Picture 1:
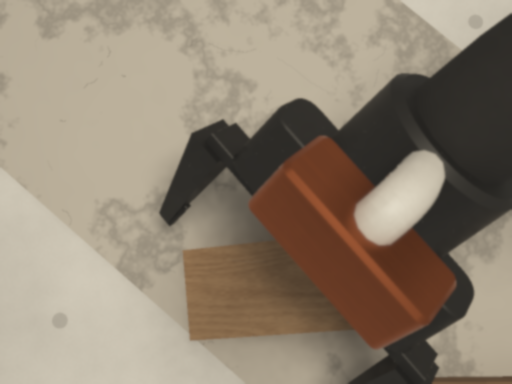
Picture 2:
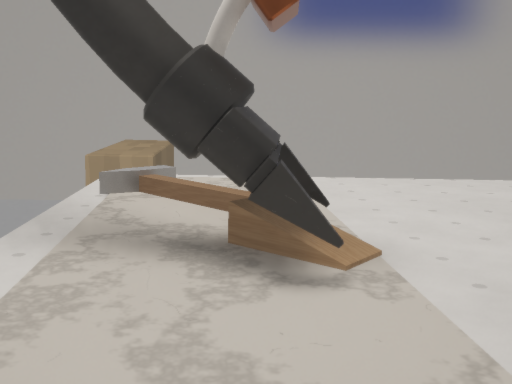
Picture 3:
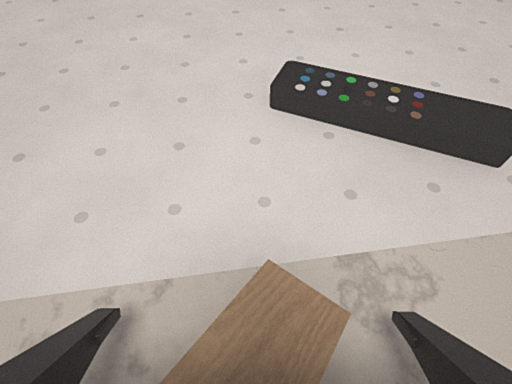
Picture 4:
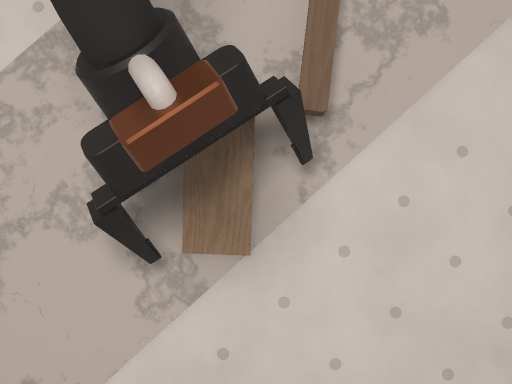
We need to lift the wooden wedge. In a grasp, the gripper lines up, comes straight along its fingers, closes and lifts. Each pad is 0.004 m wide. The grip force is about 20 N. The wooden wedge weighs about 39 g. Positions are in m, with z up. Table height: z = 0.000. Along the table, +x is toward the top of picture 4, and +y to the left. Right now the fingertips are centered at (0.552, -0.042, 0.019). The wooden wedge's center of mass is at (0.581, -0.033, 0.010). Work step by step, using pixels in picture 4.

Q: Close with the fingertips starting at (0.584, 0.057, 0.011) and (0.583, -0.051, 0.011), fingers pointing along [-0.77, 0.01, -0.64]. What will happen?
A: Open fingertips: (81, 163) and (245, 164)
Their height above the table: 0.011 m
Way in: a finger hits the wooden wedge at (247, 131).
Answer: A finger hits the wooden wedge on the way in.
